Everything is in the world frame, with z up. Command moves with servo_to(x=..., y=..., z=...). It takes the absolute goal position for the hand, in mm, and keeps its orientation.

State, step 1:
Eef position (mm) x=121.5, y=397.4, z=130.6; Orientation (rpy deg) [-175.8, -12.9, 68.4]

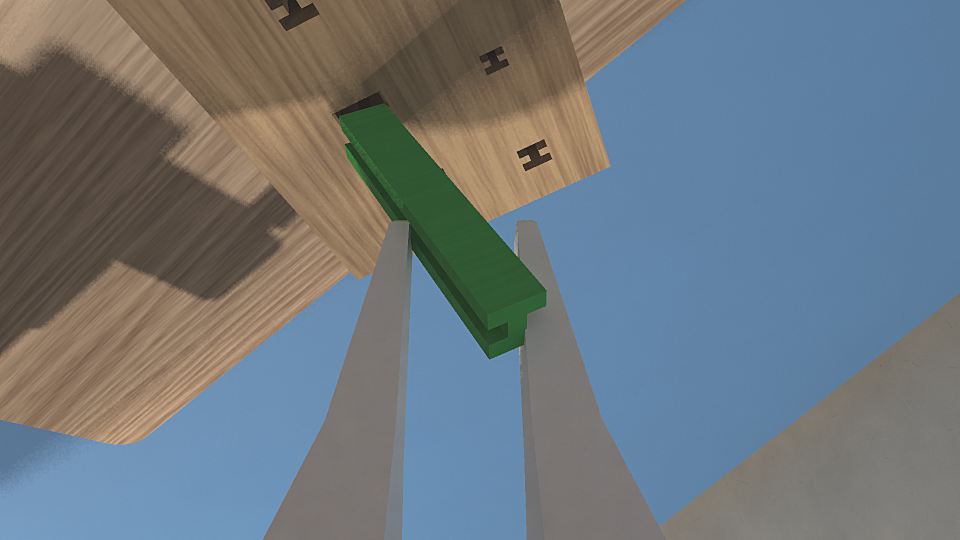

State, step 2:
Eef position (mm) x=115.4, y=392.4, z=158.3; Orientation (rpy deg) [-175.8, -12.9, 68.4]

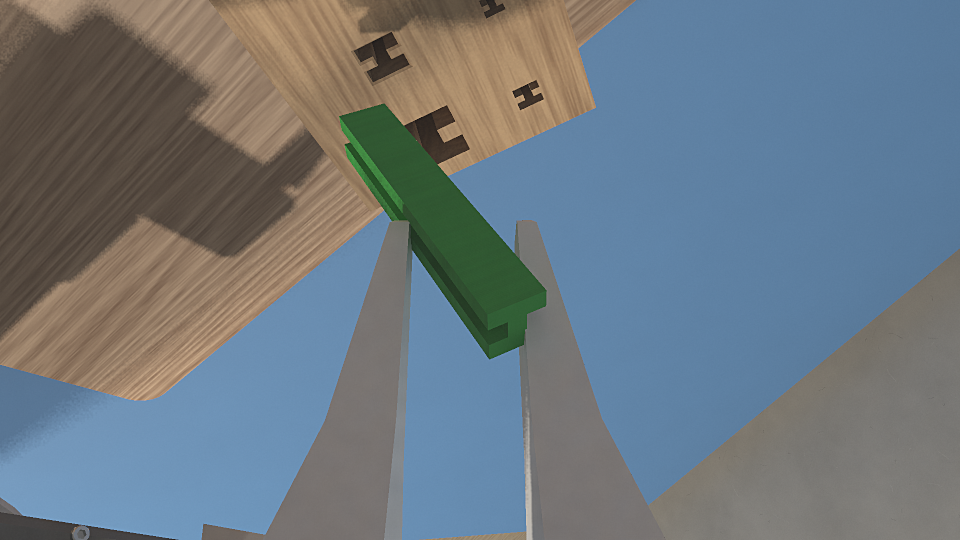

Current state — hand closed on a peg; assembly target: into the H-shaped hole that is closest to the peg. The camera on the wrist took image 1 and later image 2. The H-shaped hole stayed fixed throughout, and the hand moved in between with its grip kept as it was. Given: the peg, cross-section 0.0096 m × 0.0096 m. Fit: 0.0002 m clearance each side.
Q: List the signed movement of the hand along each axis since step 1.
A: x=-6.1, y=-5.0, z=27.7
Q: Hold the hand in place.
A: servo_to(x=115.4, y=392.4, z=158.3)
